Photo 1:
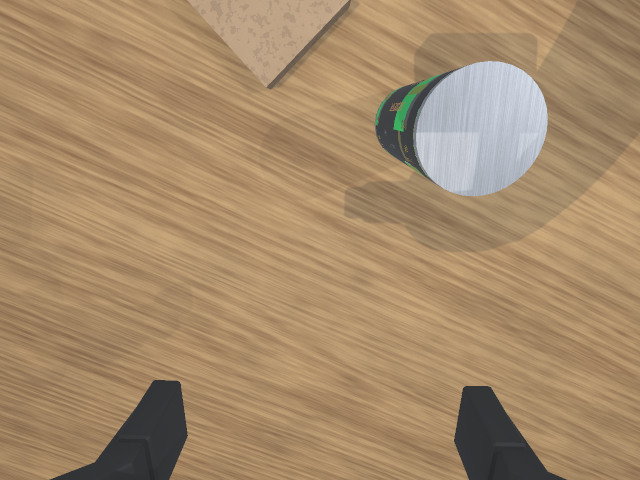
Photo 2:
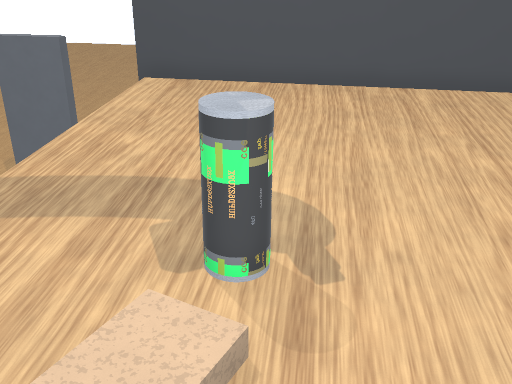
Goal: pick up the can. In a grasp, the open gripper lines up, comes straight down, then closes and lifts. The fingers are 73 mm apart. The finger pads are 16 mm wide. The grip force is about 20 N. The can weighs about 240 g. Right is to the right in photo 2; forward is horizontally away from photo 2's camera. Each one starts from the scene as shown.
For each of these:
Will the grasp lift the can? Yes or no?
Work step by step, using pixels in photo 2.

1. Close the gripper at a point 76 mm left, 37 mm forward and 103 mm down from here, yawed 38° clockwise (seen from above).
Open fingertips: [228, 150] and [265, 119]
Their height above the table: 111 mm
Way in: clear.
The fingers overlap it by 23 mm from their tips.
Width at the pads: 52 mm
Once gripped, the pads press on it about 5° from head-on.
Weight: about 240 g
Center of mass: [236, 187], 9 mm horizontally from the middle of where it's gripped
The pads can hold that.
Answer: Yes

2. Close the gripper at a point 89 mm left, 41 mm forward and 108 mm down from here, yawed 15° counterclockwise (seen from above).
Open fingertips: [207, 125] and [258, 154]
Their height above the table: 106 mm
Way in: clear.
The fingers overlap it by 28 mm from their tips.
Width at the pads: 52 mm
Once gripped, the pads press on it head-on.
Weight: about 240 g
Center of mass: [236, 187], 3 mm horizontally from the middle of where it's gripped
The pads can hold that.
Answer: Yes

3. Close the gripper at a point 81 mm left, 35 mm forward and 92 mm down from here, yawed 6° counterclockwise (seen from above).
Open fingertips: [223, 106] and [263, 135]
Their height above the table: 122 mm
Way in: clear.
The fingers overlap it by 12 mm from their tips.
Width at the pads: 53 mm
Once gripped, the pads press on it head-on.
Weight: about 240 g
Center of mass: [236, 187], 2 mm horizontally from the middle of where it's gripped
The pads can hold that.
Answer: Yes

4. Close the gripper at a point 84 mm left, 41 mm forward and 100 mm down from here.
Open fingertips: [224, 113] and [252, 144]
Their height above the table: 114 mm
Way in: clear.
The fingers overlap it by 20 mm from their tips.
Width at the pads: 52 mm
Once gripped, the pads press on it head-on.
Weight: about 240 g
Center of mass: [236, 187], 1 mm horizontally from the middle of where it's gripped
The pads can hold that.
Answer: Yes

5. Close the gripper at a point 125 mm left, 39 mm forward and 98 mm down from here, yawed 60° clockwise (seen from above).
Open fingertips: [137, 137] and [216, 115]
Their height above the table: 115 mm
Way in: a finger hits the can at [226, 93].
Answer: No

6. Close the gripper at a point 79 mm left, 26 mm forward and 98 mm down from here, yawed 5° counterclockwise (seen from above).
Open fingertips: [225, 117] and [265, 149]
Their height above the table: 116 mm
Way in: a finger hits the can at [212, 94].
Answer: No
